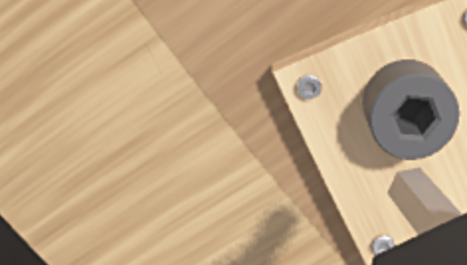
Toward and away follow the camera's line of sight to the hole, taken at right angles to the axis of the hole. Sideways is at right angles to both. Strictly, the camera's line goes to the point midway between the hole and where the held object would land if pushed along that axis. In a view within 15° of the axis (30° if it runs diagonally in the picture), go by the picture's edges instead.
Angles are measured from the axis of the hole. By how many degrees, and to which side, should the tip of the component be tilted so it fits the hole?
8° to the right

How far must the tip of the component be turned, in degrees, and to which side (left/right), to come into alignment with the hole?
8 degrees, right

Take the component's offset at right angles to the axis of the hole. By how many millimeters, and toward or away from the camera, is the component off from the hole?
1.6 mm away from the camera.

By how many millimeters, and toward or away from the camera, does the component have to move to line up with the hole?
1.6 mm toward the camera.

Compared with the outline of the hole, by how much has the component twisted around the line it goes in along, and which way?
Anticlockwise, 13°.

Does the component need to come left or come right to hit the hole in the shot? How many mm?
Right, 6.7 mm

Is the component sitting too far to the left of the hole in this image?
Yes

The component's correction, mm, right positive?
6.7 mm
